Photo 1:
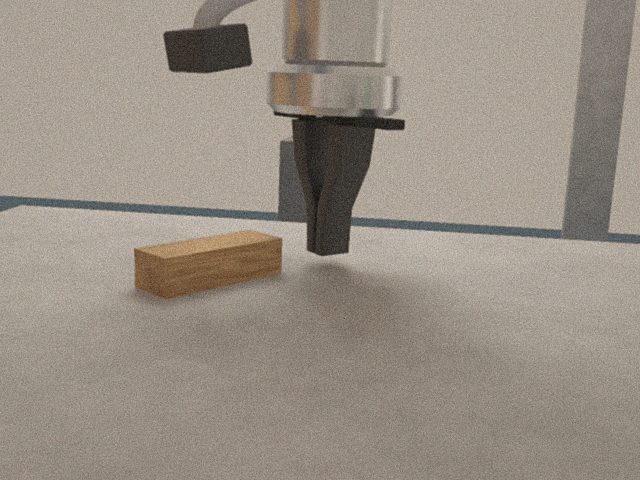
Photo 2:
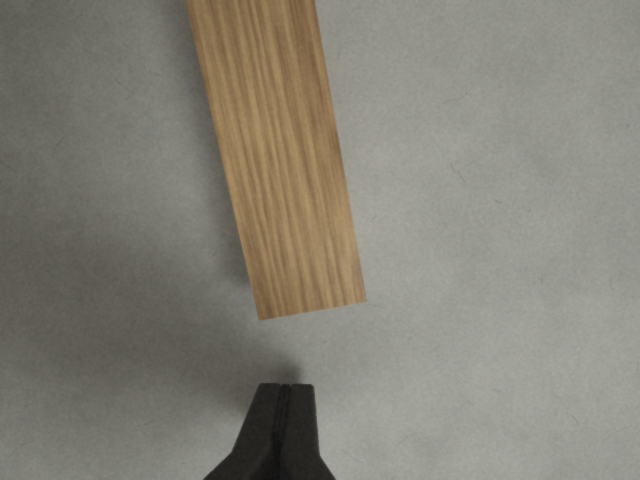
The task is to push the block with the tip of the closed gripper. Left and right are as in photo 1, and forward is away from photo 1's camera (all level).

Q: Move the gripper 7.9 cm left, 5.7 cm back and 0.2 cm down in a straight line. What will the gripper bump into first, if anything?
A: The block
